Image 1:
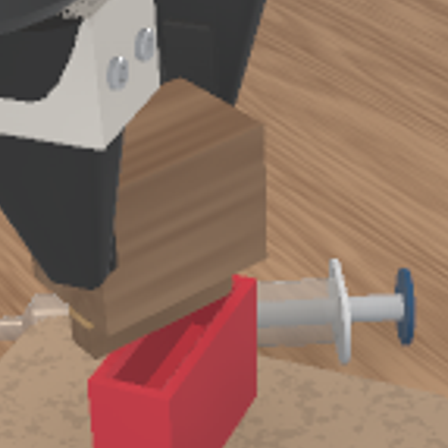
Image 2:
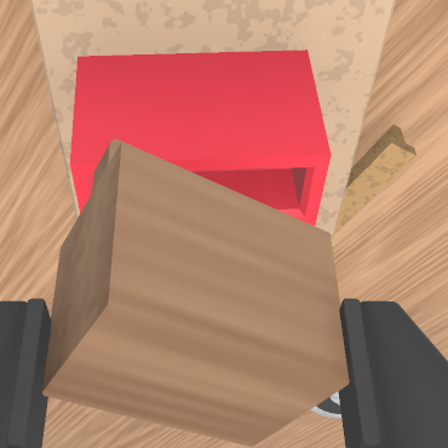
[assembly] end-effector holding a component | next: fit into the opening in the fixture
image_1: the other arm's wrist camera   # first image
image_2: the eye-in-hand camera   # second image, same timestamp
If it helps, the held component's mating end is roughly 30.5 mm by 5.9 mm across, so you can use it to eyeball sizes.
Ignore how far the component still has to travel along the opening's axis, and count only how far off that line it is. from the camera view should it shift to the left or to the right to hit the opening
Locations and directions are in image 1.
to the right
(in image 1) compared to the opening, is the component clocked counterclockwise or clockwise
clockwise
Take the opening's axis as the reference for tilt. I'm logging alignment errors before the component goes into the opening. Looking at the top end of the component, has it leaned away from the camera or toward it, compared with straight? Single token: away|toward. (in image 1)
toward
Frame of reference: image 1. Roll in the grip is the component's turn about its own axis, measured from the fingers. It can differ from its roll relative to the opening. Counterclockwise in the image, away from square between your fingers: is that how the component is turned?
No
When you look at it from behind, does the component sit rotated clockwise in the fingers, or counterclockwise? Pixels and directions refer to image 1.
clockwise
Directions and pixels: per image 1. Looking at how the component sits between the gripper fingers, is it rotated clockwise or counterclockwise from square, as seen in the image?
Clockwise
